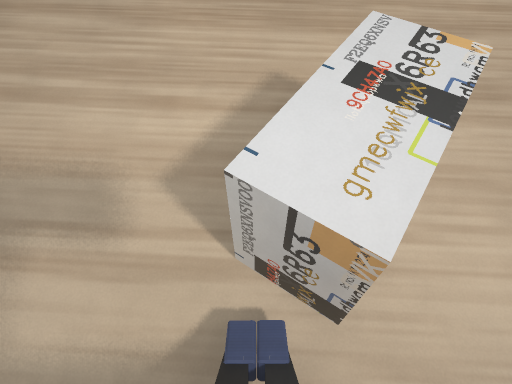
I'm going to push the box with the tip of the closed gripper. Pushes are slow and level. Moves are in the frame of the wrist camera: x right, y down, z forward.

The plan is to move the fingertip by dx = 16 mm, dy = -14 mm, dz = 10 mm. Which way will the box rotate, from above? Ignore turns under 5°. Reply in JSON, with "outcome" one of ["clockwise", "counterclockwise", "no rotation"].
{"outcome": "no rotation"}

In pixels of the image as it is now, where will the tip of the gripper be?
[302, 276]

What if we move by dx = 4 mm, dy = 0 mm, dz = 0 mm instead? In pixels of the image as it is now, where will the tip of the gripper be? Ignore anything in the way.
[270, 328]

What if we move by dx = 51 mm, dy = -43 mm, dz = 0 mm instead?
[419, 191]
